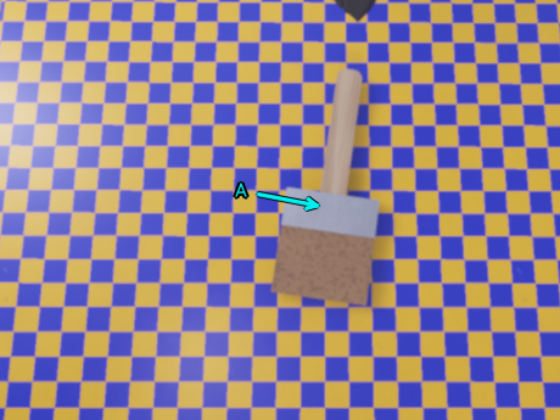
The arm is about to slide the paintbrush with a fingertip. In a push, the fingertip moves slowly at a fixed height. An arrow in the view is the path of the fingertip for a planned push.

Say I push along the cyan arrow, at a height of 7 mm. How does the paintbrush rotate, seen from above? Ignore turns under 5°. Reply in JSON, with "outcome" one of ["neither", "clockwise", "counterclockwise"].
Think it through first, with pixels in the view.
The push goes from (258, 194) to (316, 205).
In the view, it goes mostly right.
The center of mass is at (331, 208).
The push's line passes through the center of mass.
Pushing right, through the center of mass, slides it with almost no turn.
Answer: {"outcome": "neither"}
